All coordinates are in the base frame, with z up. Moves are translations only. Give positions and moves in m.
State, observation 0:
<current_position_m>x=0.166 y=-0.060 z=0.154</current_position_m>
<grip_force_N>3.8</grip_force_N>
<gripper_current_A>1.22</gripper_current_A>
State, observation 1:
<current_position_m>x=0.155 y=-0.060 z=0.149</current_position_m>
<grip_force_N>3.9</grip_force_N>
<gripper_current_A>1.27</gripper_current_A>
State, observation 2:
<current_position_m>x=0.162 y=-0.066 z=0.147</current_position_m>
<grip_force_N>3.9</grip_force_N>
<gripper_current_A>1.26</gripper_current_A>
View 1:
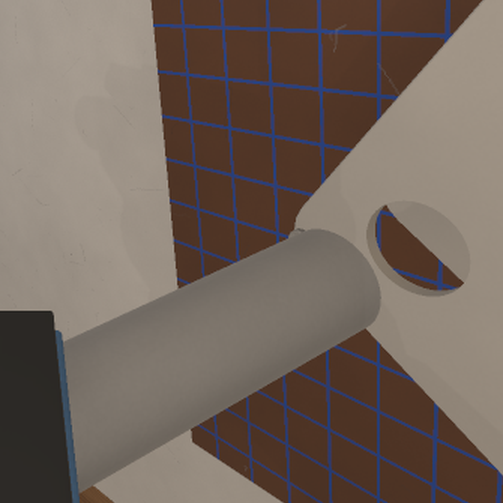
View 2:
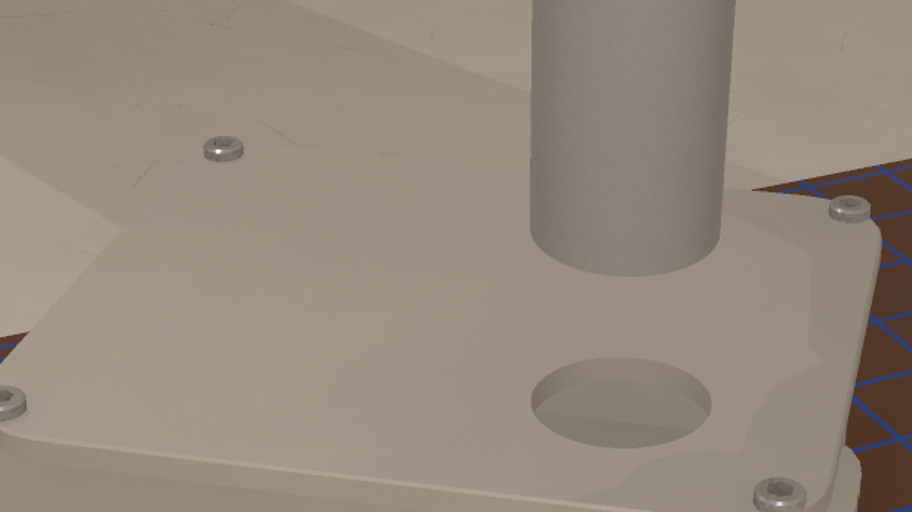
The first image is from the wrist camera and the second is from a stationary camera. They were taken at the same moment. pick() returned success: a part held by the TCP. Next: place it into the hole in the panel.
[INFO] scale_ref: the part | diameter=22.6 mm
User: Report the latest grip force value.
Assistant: 3.9 N
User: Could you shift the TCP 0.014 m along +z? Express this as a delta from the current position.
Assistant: x=0.000 y=0.000 z=0.014
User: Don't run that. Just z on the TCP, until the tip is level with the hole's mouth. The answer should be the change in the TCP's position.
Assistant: x=0.000 y=0.000 z=-0.026
